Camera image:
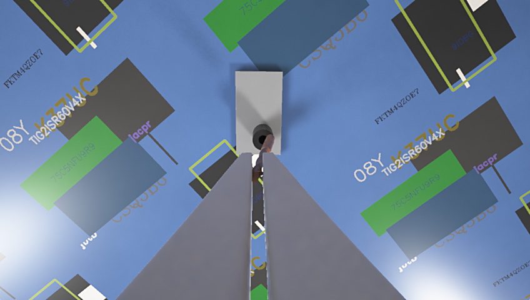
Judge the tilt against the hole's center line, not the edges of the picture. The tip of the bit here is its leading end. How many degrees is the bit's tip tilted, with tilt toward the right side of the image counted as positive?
7°

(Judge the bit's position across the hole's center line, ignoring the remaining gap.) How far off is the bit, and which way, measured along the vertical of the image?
3.7 mm toward the top

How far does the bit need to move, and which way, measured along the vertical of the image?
3.7 mm toward the bottom

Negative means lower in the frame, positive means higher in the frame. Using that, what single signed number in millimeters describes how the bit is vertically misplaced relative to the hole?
+3.7 mm

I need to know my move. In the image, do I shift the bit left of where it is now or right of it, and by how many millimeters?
Left of it, 4.0 mm

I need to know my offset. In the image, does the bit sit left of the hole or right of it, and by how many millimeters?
Right of it, 4.0 mm
